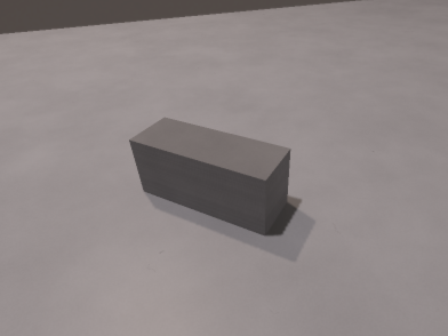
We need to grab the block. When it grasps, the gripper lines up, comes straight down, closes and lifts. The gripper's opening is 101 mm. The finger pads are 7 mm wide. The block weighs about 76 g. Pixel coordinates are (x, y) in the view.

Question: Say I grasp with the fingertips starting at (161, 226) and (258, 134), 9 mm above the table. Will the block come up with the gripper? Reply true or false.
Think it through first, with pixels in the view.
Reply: Way in: clear.
The fingers overlap it by 27 mm from their tips.
Width at the pads: 29 mm
Once gripped, the pads press on it head-on.
Weight: about 76 g
Center of mass: (210, 171), 3 mm horizontally from the middle of where it's gripped
The pads can hold that.
Answer: true
